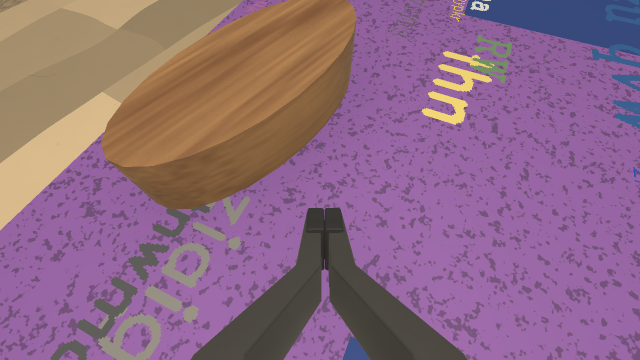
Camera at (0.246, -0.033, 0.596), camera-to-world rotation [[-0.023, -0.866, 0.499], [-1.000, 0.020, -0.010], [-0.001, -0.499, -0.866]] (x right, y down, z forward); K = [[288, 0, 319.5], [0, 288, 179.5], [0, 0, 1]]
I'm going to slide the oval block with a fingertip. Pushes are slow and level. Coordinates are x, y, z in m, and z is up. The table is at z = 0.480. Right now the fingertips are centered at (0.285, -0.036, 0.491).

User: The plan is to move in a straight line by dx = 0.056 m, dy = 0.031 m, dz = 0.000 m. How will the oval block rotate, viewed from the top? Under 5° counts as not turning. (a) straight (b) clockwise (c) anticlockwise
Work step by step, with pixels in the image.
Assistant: The push goes from (324, 227) to (256, 117).
In the image, it goes mostly up.
The center of mass is at (256, 93). Projected to the push's height, it's at (259, 102).
The push's line passes left of the center of mass.
Pushing up, left of the center of mass, turns it clockwise.
Answer: b
